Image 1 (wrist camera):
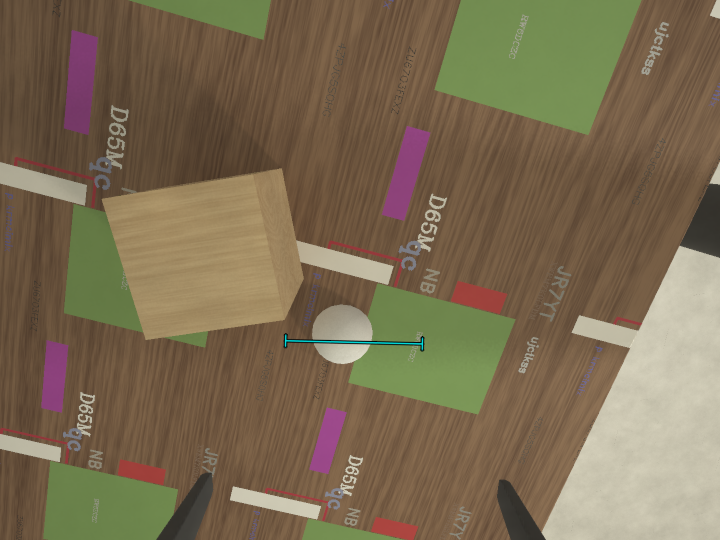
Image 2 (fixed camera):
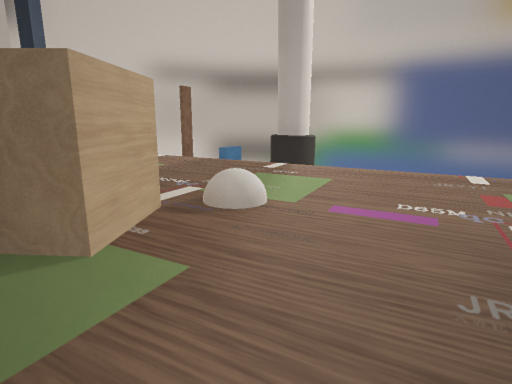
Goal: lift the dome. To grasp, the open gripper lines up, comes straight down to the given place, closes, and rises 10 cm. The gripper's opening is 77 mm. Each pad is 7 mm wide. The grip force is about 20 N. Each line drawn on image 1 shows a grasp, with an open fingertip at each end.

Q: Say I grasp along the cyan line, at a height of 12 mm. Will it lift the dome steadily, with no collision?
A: No.
